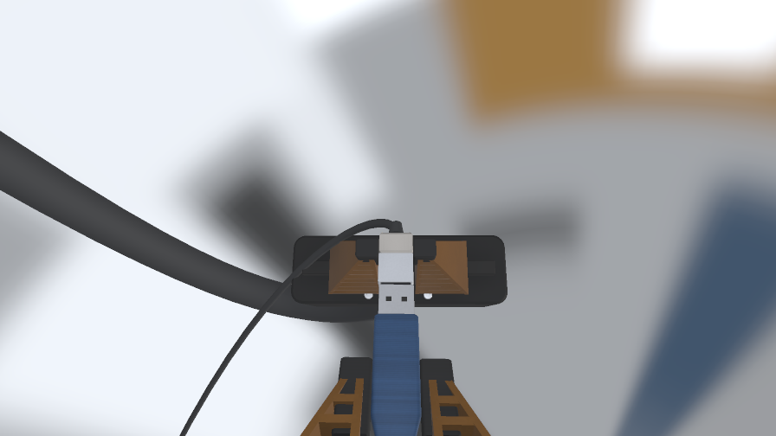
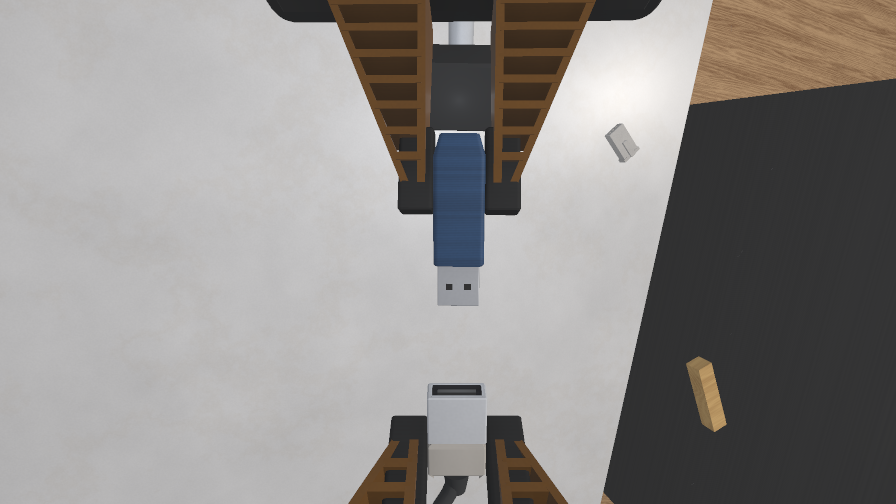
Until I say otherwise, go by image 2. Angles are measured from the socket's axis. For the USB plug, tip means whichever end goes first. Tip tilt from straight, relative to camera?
7° toward the camera.
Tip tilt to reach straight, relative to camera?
7° away from the camera.
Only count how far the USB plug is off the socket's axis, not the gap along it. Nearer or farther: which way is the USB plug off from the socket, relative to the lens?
Farther
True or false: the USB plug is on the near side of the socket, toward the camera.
False
